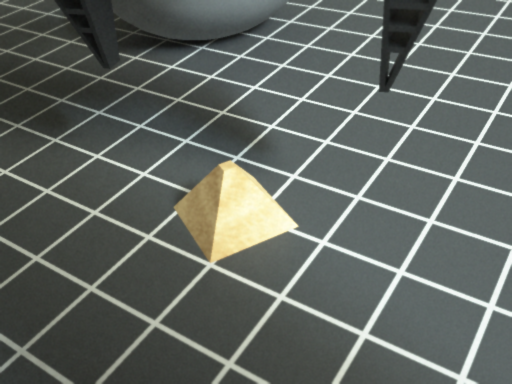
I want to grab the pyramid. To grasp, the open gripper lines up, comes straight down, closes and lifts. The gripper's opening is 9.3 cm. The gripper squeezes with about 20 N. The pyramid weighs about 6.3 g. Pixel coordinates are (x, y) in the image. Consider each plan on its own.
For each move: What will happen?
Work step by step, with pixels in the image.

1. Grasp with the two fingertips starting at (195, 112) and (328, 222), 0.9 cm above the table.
Way in: clear.
Between the pads: nothing. They close 0.3 cm to the side of it.
Answer: The fingers miss it, and close on air.

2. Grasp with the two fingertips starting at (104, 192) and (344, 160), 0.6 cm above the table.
Way in: clear.
The fingers overlap it by 0.4 cm from their tips.
They meet a corner or a slope.
That's too steep for friction to hold.
Answer: It slips out as the fingers close.
